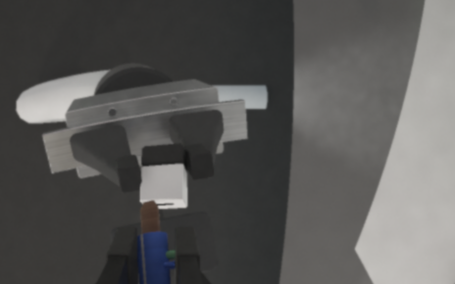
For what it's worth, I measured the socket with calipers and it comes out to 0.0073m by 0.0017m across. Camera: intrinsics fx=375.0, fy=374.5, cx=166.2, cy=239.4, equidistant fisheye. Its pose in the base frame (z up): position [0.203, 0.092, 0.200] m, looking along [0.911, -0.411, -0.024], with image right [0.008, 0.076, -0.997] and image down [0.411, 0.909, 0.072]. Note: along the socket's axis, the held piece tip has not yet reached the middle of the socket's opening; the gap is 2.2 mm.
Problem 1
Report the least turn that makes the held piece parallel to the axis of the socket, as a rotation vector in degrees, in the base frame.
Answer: [5, -1, -5]
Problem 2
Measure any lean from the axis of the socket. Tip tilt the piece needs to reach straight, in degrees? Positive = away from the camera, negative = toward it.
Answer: -5°
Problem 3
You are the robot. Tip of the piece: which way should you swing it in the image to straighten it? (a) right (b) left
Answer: a
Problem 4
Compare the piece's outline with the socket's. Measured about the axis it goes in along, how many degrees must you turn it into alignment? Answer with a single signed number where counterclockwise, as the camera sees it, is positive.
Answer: -11 degrees
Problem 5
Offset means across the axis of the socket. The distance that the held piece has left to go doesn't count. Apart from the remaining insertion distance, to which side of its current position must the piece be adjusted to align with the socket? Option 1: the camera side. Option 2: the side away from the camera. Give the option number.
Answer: 2
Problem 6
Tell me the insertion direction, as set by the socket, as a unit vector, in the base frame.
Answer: [-0.20, -0.98, -0.08]
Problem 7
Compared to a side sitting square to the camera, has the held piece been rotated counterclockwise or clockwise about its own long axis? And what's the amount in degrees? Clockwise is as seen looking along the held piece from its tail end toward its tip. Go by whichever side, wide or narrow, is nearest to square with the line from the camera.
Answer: Counterclockwise, 23°
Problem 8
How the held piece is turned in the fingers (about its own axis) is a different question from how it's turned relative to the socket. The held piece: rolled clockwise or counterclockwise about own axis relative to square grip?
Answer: Counterclockwise
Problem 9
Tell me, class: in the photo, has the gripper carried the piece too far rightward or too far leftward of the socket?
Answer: It has carried it too far leftward.
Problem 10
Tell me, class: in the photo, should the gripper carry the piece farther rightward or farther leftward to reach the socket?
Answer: It should carry it farther rightward.
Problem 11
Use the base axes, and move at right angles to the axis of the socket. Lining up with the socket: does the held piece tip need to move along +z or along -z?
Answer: -z
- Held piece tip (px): (148, 201)
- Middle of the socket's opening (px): (164, 204)
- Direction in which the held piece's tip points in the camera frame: [-0.08, -0.95, 0.30]
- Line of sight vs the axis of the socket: 72°
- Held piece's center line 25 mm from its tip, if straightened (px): (147, 270)
